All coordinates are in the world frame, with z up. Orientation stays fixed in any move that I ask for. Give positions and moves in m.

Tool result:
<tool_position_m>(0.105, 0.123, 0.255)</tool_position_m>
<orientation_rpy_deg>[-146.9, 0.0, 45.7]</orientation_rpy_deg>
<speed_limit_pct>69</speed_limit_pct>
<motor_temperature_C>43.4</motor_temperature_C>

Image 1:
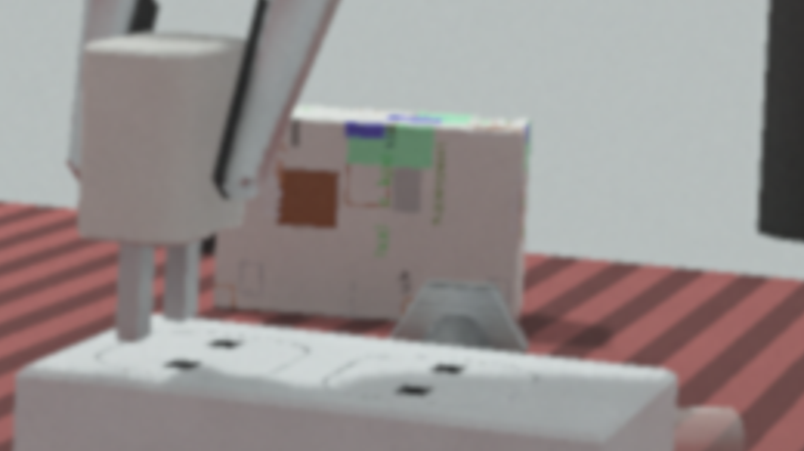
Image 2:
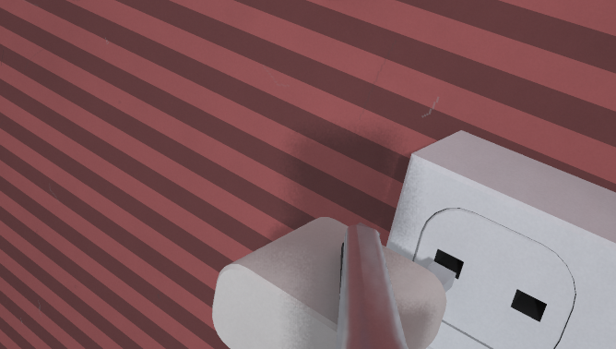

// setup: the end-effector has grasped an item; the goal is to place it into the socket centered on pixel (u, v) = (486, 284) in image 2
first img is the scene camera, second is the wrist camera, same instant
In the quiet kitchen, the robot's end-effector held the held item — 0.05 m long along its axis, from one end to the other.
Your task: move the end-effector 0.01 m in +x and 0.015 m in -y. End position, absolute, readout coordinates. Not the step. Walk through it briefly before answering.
Now at (0.105, 0.123, 0.255)
Move by (0.010, -0.015, 0.000)
x: 0.105 + 0.010 = 0.115
y: 0.123 - 0.015 = 0.108
z: 0.255 + 0.000 = 0.255
Answer: (0.115, 0.108, 0.255)
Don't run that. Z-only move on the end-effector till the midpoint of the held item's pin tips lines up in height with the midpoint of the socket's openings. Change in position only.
(0.000, 0.000, -0.007)
